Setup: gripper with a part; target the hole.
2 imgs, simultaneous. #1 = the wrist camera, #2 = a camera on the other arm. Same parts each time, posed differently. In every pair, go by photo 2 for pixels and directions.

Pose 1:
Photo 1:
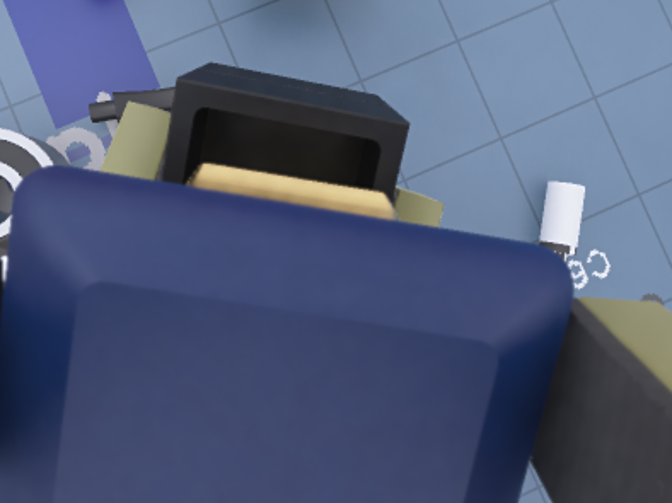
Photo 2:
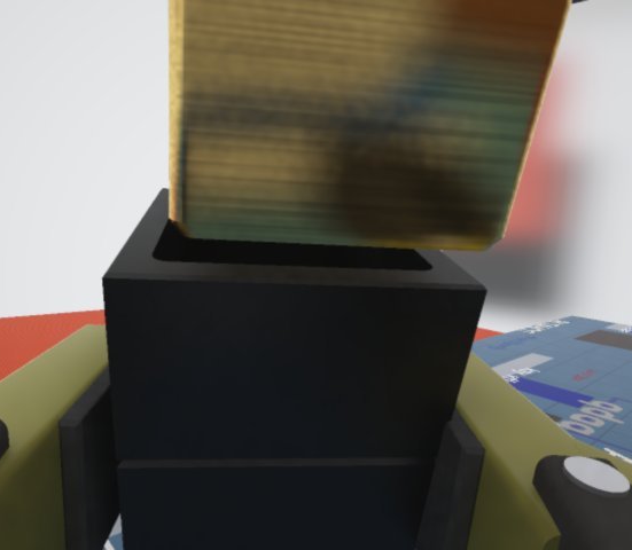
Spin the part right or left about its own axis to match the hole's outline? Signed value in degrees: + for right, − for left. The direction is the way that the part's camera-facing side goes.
-1.1

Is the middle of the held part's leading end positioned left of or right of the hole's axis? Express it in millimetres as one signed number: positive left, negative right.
-3.4

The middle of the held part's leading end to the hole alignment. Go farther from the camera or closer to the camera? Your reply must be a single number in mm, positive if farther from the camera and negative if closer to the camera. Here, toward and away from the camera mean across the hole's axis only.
6.5

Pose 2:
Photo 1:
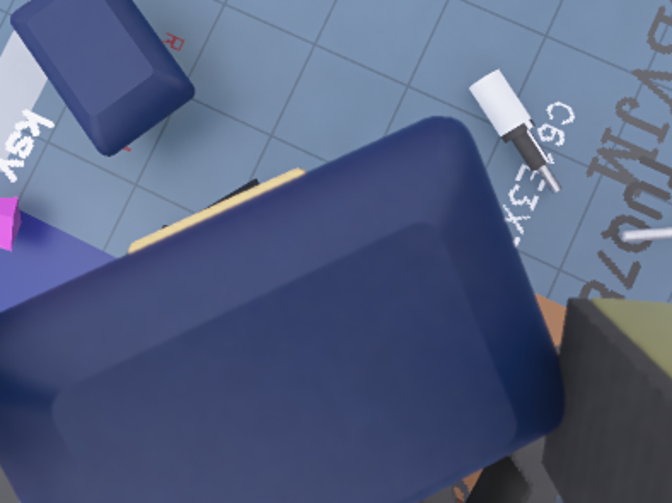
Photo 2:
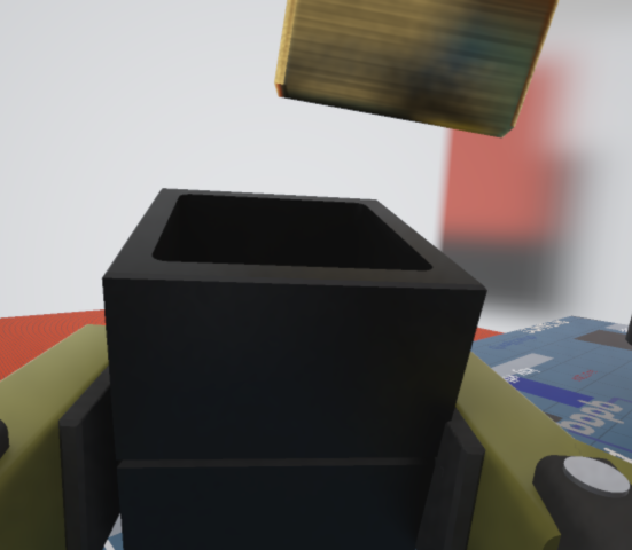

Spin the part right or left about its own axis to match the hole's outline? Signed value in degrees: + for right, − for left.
7.6

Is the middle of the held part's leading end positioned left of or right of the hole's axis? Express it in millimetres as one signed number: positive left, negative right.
-10.6

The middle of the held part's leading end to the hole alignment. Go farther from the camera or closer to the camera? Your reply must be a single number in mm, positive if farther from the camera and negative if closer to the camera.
-15.2

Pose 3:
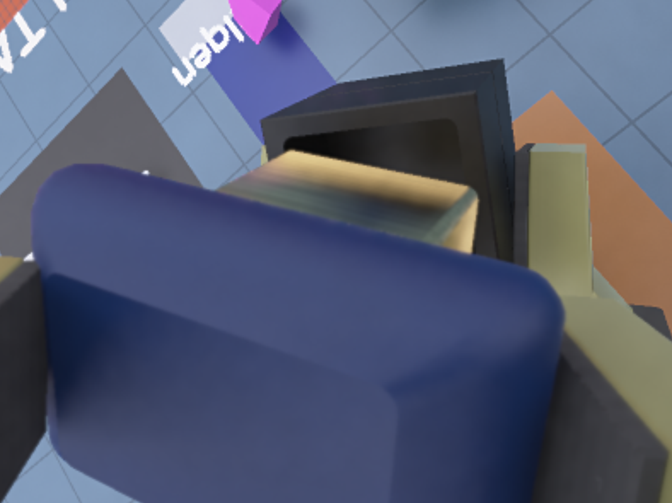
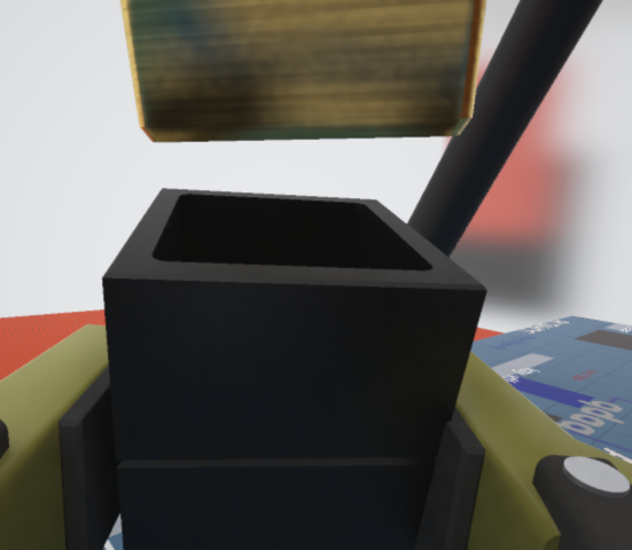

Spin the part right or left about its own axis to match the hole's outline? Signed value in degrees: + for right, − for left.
14.9

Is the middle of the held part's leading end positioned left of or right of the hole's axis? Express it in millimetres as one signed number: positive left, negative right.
-2.2

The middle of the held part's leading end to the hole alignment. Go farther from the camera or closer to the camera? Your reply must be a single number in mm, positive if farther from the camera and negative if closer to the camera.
2.3

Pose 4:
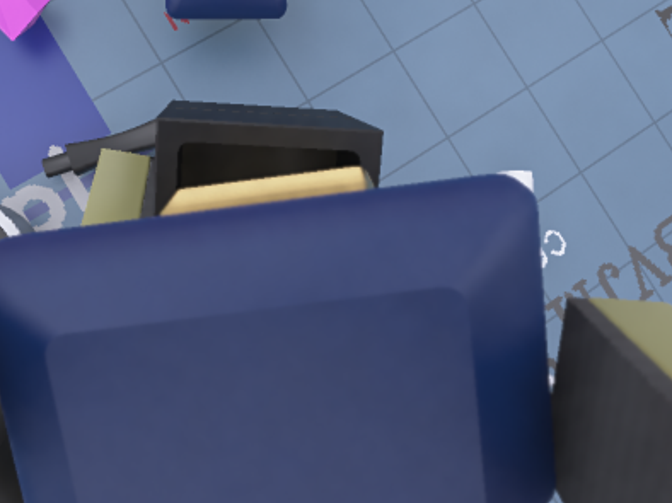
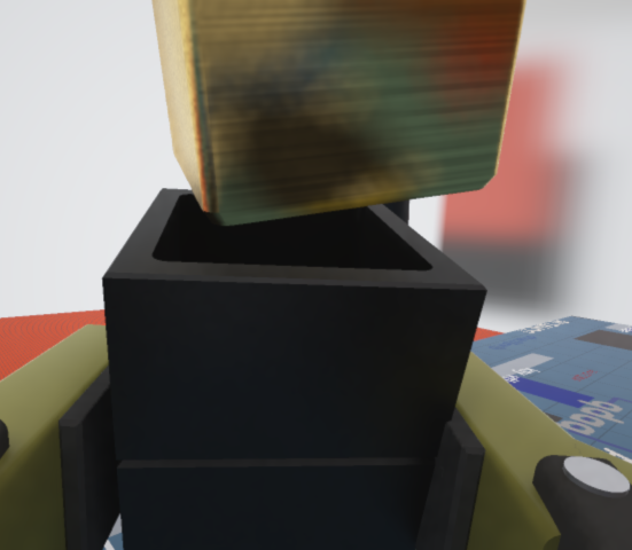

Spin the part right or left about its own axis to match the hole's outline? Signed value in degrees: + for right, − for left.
-11.7

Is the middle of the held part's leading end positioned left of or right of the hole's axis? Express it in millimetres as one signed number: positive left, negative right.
-2.7

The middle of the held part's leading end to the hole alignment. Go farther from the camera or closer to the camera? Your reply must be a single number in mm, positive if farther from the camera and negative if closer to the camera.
2.7
